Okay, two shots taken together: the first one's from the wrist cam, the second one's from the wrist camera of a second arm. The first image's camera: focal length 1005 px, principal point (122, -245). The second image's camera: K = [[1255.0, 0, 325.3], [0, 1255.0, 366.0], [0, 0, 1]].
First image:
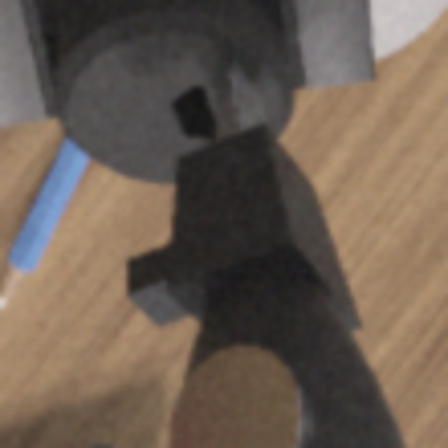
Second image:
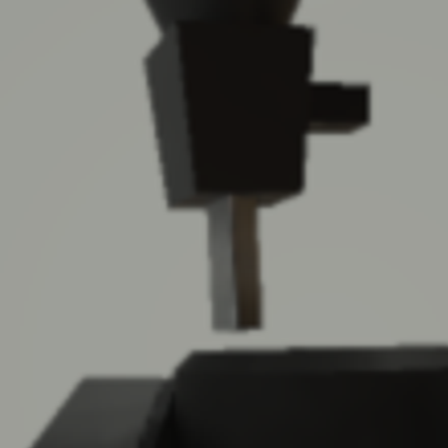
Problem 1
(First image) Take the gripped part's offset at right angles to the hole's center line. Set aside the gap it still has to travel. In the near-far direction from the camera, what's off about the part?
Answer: It's too near the camera.
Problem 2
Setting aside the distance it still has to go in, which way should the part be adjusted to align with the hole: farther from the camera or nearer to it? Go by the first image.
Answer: Farther
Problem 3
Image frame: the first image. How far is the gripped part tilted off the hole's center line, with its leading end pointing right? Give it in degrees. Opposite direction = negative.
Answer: -1.5
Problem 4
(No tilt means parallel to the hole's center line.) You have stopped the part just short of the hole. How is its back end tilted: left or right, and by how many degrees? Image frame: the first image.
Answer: Right, 1.5°
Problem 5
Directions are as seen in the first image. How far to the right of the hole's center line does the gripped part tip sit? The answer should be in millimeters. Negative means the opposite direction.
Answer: 5
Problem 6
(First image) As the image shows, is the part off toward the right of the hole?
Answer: Yes
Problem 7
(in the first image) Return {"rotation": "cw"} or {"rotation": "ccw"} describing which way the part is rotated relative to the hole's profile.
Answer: {"rotation": "ccw"}
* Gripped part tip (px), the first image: (233, 83)
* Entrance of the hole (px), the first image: (194, 115)
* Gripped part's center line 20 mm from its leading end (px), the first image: (257, 243)
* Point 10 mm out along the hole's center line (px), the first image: (199, 188)
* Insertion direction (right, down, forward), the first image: [0.01, -0.48, 0.88]
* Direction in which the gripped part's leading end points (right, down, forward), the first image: [-0.01, -0.49, 0.87]
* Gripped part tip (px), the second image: (239, 330)
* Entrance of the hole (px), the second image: (301, 348)
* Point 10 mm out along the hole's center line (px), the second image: (298, 246)
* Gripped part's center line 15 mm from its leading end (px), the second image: (231, 168)
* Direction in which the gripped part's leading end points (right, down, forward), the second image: [0.05, 1.00, 0.02]
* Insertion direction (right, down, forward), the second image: [0.02, 1.00, 0.03]
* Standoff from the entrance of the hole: 2 mm
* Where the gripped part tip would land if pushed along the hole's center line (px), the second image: (240, 351)
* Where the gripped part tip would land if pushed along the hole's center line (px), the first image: (232, 70)
